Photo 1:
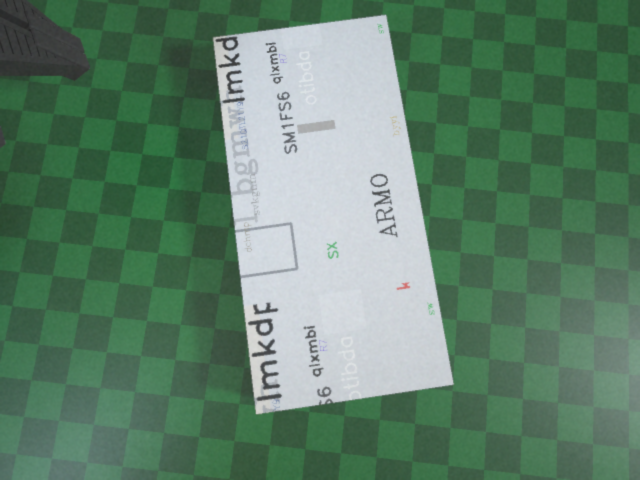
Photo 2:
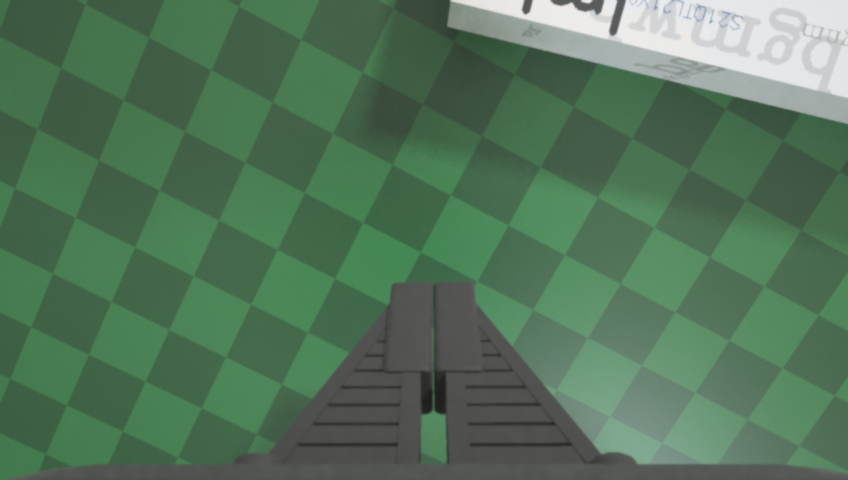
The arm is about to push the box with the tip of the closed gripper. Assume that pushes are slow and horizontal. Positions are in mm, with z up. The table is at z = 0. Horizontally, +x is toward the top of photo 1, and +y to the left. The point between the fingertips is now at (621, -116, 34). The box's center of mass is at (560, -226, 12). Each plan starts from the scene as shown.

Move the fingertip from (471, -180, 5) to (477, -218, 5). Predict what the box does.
It slides, and turns counterclockwise by about 10° (seen from above).

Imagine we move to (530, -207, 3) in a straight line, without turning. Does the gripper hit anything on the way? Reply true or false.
true

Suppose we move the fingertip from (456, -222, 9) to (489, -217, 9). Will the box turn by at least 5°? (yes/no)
no

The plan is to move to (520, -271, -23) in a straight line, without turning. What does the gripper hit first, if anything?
The box

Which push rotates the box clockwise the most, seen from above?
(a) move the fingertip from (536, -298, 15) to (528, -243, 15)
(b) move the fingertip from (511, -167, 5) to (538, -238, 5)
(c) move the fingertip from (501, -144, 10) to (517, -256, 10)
(a)

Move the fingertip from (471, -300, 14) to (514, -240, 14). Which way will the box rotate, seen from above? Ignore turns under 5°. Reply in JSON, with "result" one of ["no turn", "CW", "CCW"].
{"result": "CW"}

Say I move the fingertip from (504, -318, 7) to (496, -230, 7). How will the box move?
It slides, and turns clockwise by about 30° (seen from above).

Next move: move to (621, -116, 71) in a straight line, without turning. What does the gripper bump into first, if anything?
Nothing

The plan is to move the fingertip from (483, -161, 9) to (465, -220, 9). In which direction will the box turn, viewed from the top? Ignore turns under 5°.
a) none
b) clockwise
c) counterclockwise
c

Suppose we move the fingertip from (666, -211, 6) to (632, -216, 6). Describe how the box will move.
It slides along with almost no turn.

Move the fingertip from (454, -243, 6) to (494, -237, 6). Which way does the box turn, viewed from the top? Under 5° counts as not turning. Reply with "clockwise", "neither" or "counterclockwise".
neither

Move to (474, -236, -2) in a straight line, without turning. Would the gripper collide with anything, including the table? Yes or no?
Yes
